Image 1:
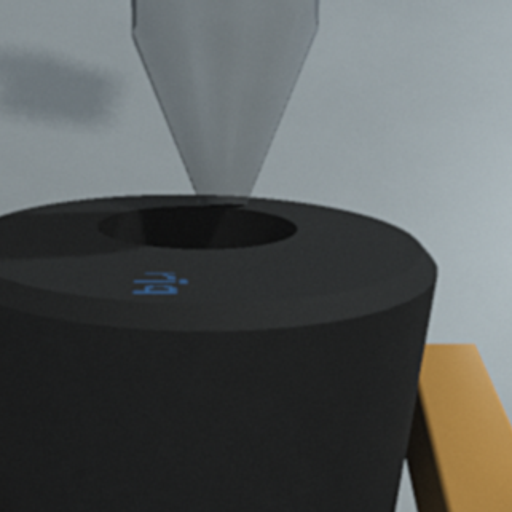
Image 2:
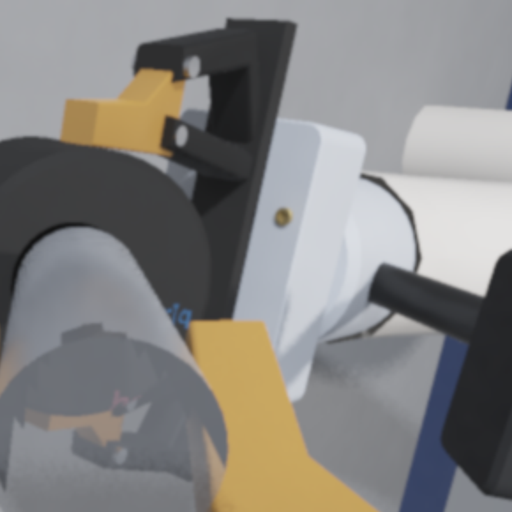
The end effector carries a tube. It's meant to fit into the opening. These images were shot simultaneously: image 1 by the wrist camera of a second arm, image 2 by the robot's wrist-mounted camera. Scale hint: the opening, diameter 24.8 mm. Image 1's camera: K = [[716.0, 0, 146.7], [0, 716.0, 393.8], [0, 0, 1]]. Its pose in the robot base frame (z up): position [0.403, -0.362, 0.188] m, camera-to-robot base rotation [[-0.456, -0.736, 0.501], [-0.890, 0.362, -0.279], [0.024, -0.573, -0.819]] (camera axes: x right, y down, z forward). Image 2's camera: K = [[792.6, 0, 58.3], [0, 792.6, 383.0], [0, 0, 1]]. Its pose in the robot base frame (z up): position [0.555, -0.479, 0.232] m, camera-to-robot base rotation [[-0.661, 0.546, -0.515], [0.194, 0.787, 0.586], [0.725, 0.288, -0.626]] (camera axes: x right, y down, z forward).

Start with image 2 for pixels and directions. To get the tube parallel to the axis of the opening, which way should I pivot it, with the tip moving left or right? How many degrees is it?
Left, 17°
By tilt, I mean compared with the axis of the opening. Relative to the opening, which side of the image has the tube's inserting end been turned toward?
Right
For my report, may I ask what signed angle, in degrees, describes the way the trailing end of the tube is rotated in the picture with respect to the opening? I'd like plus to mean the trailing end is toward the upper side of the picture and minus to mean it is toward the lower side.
+2°
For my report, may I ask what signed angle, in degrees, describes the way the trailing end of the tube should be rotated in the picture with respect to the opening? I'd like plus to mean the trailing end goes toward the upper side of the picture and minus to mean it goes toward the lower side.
-2°
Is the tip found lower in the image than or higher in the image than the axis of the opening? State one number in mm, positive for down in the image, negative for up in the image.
-3.2
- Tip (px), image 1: (223, 206)
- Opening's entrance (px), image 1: (196, 225)
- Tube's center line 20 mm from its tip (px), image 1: (224, 33)
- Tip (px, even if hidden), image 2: (75, 270)
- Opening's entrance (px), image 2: (70, 283)
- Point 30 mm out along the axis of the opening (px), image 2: (125, 323)
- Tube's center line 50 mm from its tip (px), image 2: (86, 336)
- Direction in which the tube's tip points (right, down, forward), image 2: [-0.01, -0.32, 0.95]
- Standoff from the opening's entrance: 2.3 mm
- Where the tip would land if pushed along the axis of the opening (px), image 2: (72, 267)
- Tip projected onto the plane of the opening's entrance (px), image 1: (222, 224)
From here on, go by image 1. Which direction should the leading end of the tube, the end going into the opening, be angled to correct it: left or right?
left
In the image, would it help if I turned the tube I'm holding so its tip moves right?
No
